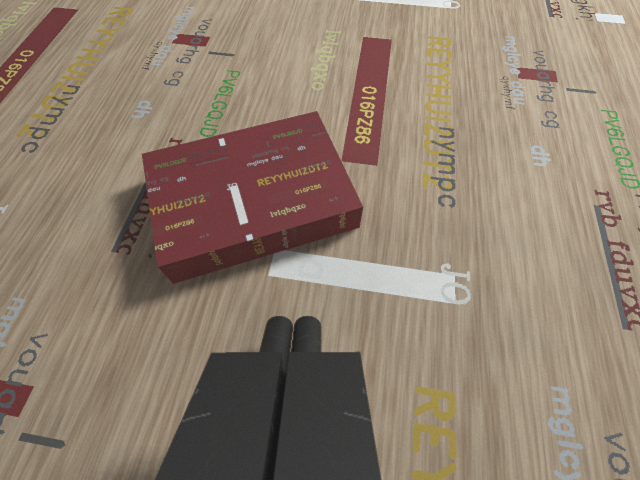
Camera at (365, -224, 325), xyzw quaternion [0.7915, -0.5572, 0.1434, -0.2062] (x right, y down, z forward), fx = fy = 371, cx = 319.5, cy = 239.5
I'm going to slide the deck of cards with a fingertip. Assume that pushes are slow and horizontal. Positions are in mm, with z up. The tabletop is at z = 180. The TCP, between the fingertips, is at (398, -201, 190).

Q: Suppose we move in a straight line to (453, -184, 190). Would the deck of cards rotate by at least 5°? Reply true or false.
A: true
